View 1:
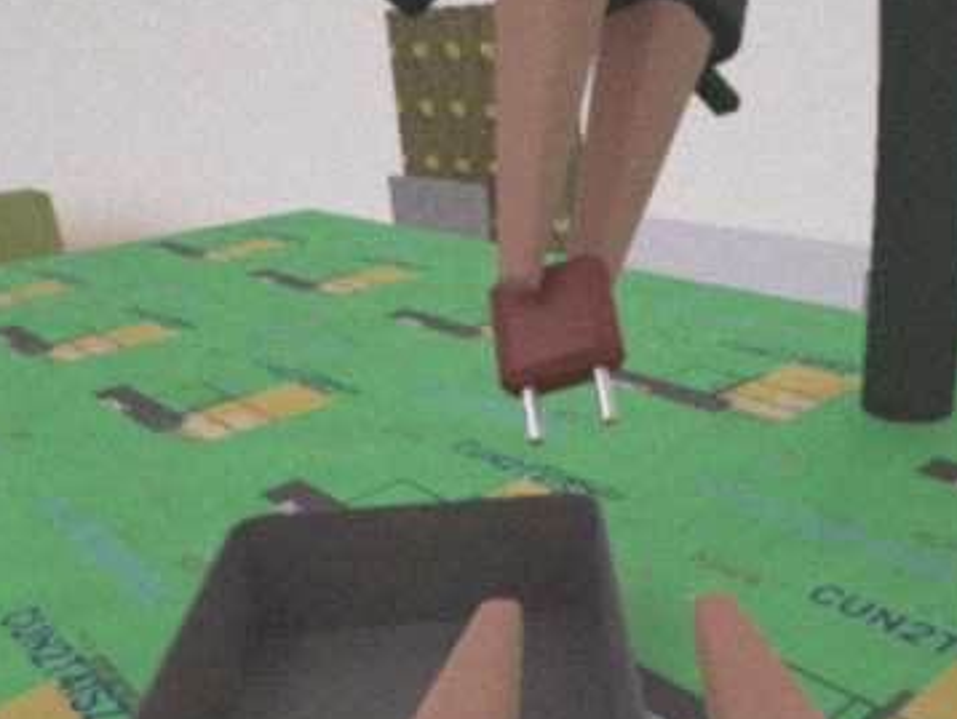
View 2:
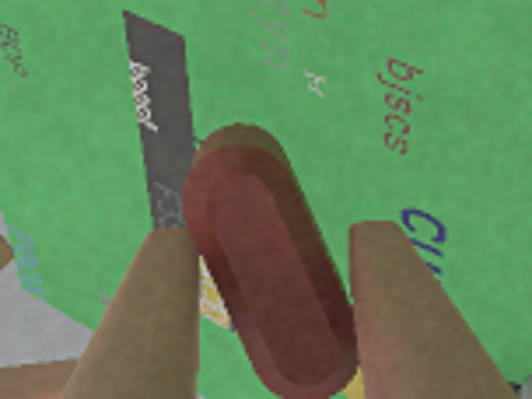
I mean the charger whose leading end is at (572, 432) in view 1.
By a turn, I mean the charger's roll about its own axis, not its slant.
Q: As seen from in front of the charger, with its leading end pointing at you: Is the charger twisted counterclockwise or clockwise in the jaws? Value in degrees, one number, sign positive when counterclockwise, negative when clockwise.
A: -22

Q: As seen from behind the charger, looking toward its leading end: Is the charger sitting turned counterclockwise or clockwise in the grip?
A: counterclockwise

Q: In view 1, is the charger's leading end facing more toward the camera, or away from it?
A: toward
